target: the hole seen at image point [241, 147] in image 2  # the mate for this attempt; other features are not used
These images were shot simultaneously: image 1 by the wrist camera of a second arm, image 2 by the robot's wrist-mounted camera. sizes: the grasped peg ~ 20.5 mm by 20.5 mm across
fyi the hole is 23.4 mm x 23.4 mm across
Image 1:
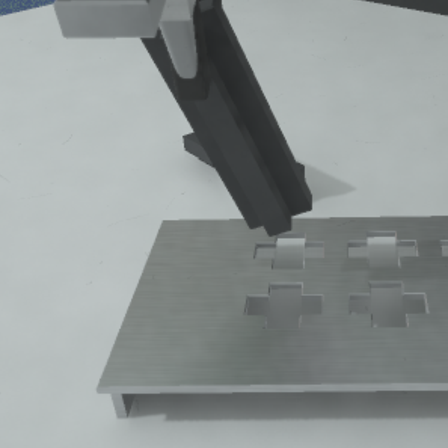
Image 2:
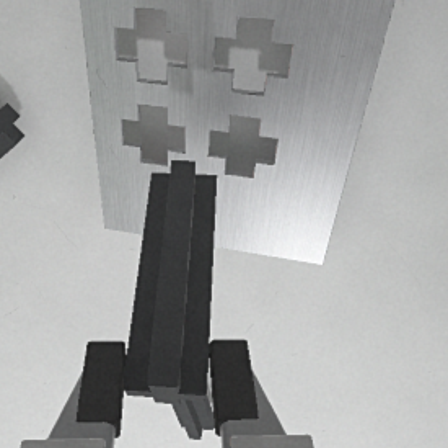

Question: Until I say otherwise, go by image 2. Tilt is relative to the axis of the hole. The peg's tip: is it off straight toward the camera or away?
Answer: Toward, by 18°.
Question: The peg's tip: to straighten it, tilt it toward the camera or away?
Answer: Away, by 18°.
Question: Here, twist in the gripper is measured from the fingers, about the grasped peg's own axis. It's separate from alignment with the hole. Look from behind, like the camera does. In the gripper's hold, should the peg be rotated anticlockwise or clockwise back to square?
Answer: It should be rotated clockwise by 3 degrees.
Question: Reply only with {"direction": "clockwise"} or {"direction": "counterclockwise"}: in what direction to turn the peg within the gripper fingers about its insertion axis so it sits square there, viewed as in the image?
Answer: {"direction": "clockwise"}
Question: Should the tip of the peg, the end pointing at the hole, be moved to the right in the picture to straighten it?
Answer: Yes
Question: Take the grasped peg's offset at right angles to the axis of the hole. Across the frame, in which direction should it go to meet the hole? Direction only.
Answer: right
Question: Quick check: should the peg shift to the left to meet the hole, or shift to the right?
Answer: It should shift to the right.
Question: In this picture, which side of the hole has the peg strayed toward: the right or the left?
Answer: It has strayed toward the left.
